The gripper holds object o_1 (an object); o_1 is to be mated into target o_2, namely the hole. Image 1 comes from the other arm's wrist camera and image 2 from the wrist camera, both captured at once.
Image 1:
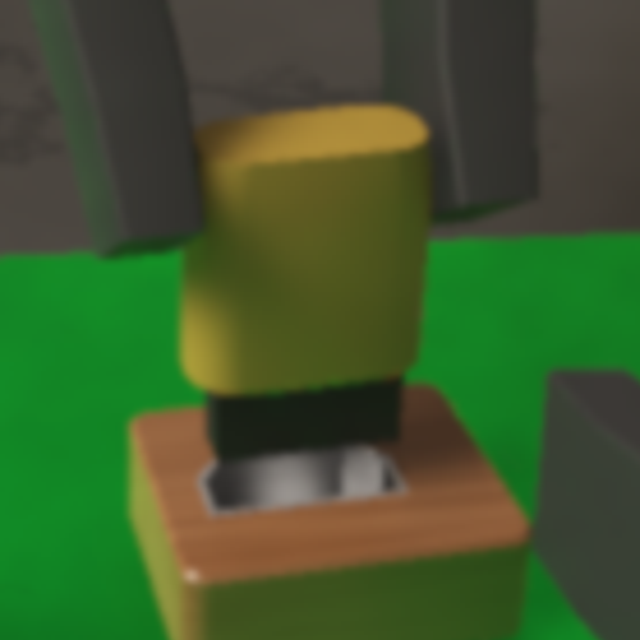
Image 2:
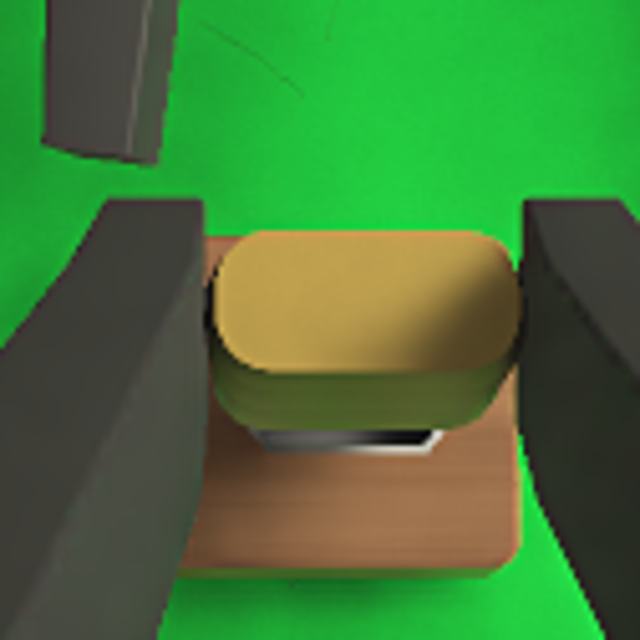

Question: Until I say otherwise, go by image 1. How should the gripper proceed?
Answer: It's lined up and straight, so push it straight in.
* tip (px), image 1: (296, 429)
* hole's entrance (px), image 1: (296, 475)
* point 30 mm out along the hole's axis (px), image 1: (305, 268)
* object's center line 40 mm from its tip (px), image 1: (309, 137)
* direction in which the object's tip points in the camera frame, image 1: [0.04, 0.88, 0.47]
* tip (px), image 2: (351, 381)
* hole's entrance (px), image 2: (347, 393)
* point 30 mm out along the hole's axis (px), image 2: (357, 340)
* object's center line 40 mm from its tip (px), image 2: (367, 300)
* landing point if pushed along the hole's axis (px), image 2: (349, 392)
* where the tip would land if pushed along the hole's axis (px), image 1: (294, 475)

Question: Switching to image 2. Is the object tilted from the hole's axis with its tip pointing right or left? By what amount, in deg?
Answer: 0°
